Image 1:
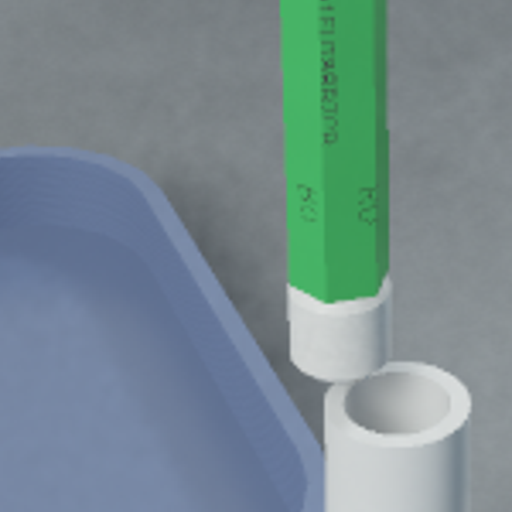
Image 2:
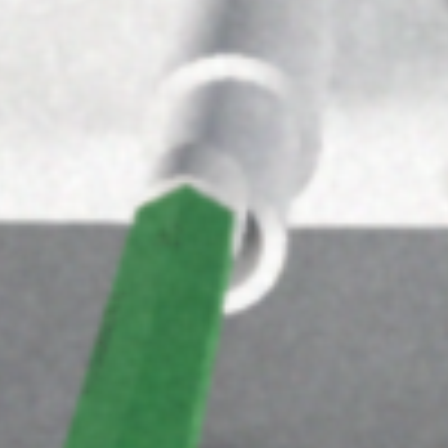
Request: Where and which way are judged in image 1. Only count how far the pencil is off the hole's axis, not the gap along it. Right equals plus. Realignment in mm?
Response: 4.8 mm
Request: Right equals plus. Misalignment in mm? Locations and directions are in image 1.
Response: -4.8 mm
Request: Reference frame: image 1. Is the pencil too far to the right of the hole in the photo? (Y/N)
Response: N
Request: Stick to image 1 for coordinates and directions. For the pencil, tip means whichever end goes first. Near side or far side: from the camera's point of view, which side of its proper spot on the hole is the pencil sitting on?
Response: Far side
